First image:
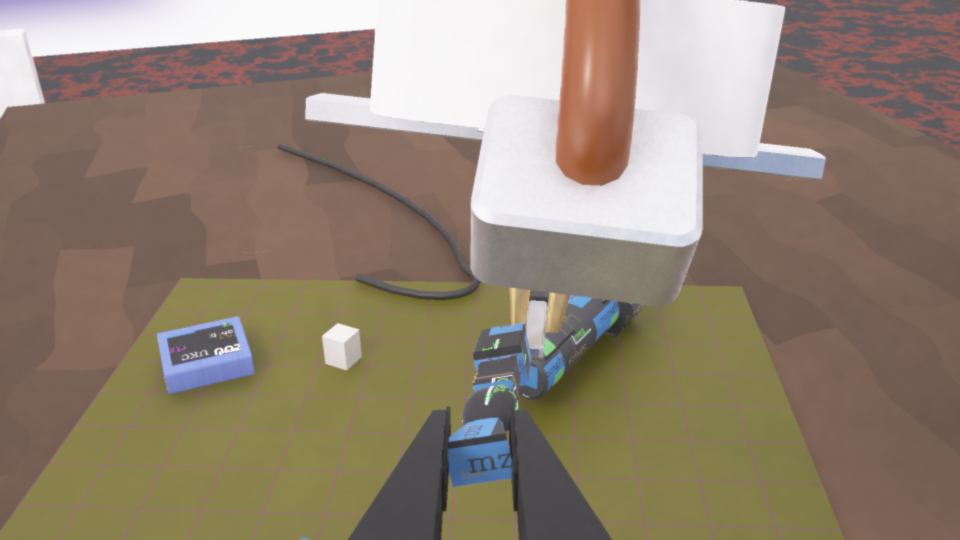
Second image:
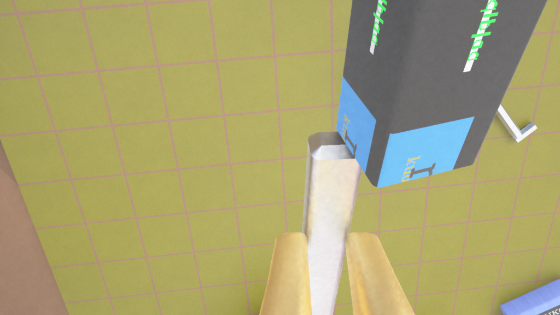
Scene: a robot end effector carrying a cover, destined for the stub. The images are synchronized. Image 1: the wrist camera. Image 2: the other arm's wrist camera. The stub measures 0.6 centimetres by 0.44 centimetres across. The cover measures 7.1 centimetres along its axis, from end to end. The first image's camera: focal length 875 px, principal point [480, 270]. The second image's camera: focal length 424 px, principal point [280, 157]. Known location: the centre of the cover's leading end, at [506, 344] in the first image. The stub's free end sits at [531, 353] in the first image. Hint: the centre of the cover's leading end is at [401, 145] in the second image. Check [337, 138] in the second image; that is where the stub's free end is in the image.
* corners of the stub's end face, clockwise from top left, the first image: [524, 348], [539, 349], [539, 357], [524, 356]
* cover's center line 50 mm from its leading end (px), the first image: [489, 415]
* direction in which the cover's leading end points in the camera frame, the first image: [0.10, -0.20, 0.98]
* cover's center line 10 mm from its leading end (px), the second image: [424, 63]
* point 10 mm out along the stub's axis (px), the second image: [347, 56]
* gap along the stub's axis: 0.2 mm
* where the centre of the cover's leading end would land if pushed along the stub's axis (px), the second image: [401, 146]
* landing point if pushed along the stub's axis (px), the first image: [506, 344]
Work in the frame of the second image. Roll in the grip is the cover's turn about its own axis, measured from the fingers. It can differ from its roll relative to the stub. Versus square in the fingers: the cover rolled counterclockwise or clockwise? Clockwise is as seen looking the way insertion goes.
counterclockwise
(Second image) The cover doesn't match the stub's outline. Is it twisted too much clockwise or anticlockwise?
anticlockwise
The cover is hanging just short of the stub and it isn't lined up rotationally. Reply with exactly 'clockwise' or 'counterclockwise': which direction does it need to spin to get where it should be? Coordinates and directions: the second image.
clockwise
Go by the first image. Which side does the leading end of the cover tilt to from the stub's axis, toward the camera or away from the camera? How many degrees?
0°
